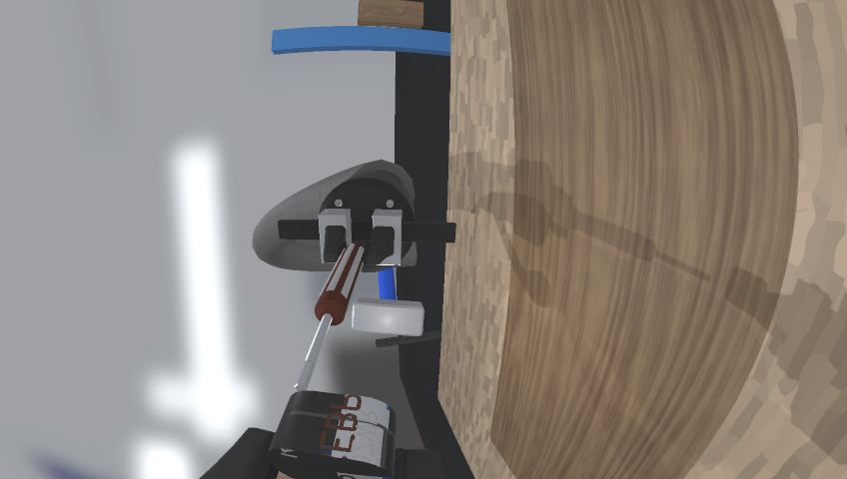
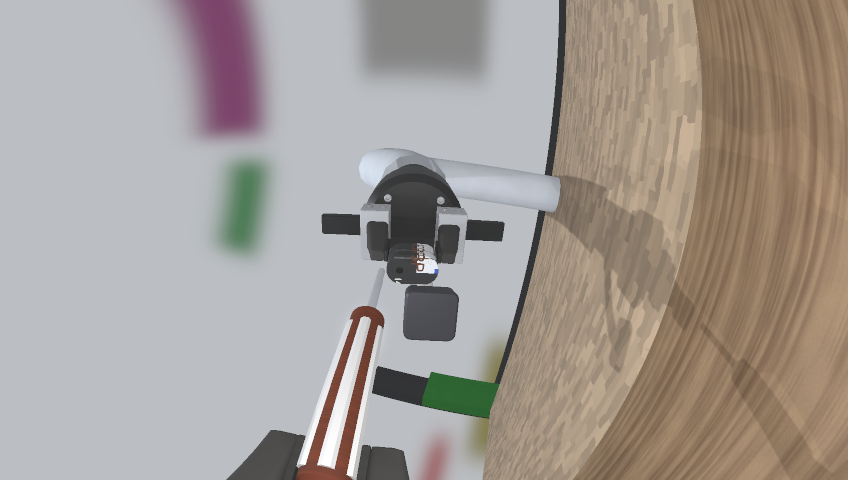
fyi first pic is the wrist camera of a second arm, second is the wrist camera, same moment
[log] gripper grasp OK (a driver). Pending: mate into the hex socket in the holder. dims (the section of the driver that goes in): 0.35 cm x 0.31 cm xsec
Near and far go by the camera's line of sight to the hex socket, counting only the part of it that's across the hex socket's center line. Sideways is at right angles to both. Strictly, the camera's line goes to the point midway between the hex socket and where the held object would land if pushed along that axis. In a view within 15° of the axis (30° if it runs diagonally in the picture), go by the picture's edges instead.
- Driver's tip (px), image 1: (300, 388)
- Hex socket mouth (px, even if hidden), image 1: (315, 410)
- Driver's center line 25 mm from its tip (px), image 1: (320, 334)
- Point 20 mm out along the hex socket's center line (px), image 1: (333, 355)
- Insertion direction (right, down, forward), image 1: [0.01, 0.34, -0.94]
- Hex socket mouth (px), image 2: (399, 270)
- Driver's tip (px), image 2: (381, 270)
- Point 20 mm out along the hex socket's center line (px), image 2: (397, 291)
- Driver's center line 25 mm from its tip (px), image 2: (373, 299)
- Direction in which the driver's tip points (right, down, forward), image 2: [0.00, -0.34, 0.94]
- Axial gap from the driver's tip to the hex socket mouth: 9.7 mm
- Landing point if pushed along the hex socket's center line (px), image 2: (383, 261)
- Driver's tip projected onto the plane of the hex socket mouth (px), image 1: (289, 415)
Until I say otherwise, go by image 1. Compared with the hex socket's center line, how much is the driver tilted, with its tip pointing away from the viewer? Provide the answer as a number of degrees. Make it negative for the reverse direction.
-2
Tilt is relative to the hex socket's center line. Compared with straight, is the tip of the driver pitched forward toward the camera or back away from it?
The tip is pitched forward toward the camera.
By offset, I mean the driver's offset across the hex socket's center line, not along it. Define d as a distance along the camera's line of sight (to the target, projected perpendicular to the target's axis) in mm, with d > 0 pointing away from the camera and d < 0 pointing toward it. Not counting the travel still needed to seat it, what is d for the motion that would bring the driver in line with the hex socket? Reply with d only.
-7.0
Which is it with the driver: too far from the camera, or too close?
Too far from the camera, 7.0 mm.
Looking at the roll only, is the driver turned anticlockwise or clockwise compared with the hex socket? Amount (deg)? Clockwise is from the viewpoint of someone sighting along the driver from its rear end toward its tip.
Unclear from this view: probably between 35° clockwise and 5° clockwise. I'd look again from closer, or from another side.
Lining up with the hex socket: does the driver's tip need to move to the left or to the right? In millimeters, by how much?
5.5 mm right
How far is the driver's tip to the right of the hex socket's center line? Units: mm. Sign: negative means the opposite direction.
-5.5
